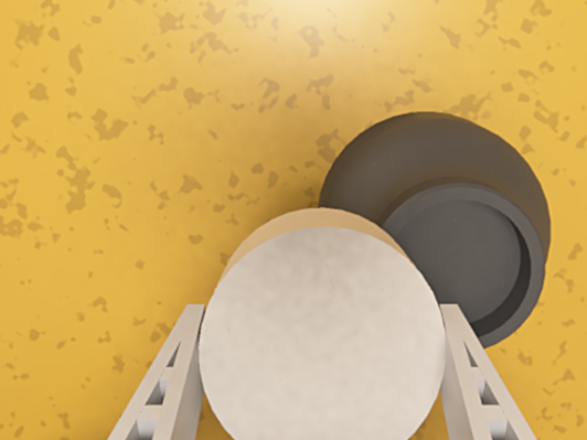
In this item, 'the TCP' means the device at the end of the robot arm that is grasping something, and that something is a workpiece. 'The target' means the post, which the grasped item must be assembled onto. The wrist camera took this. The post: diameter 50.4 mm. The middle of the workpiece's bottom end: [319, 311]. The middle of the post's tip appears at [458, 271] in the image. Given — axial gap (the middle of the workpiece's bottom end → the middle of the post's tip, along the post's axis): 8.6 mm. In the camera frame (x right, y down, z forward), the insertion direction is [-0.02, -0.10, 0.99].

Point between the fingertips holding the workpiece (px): [322, 332]
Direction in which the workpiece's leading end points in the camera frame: [-0.04, 0.01, 1.00]
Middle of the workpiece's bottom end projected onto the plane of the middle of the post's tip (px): [318, 298]
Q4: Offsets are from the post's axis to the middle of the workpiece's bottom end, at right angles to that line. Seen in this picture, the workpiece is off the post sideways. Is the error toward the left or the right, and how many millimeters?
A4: Toward the left, 40.1 mm
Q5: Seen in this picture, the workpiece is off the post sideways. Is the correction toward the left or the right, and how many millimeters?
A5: Toward the right, 40.1 mm
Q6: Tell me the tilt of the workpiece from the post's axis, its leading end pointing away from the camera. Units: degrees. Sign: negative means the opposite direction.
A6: 6
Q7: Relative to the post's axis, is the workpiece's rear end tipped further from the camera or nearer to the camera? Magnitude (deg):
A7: 6 degrees nearer
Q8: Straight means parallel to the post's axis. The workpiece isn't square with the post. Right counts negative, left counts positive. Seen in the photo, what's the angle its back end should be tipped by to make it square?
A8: 3°
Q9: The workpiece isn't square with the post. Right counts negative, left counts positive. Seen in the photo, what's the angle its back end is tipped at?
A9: -3°
